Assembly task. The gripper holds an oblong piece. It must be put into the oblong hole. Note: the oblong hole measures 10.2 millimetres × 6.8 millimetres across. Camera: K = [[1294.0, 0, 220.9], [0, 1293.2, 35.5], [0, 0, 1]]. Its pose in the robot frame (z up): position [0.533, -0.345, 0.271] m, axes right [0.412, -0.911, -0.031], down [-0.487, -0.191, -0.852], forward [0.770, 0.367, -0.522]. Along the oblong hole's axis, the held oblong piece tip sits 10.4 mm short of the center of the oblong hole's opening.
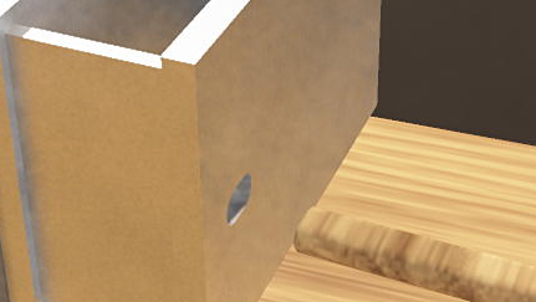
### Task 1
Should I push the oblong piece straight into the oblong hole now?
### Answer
No. Shift the oblong piece 2.0 mm up in the image and 5.1 mm toward the camera. Then guide it straight in.

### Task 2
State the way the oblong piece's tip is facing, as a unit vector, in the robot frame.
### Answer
[0.01, 1.00, 0.01]

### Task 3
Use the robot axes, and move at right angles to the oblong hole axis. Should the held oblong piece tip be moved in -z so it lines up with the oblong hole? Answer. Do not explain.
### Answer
no

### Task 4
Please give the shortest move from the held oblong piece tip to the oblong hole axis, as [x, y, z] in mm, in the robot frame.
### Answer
[-2.4, 0.0, 4.9]

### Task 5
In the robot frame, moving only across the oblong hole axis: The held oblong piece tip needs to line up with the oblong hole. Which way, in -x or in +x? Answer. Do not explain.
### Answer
-x
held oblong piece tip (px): (302, 228)
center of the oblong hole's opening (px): (239, 199)
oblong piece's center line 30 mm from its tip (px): (478, 277)
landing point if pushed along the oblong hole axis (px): (245, 213)
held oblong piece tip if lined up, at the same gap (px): (297, 214)
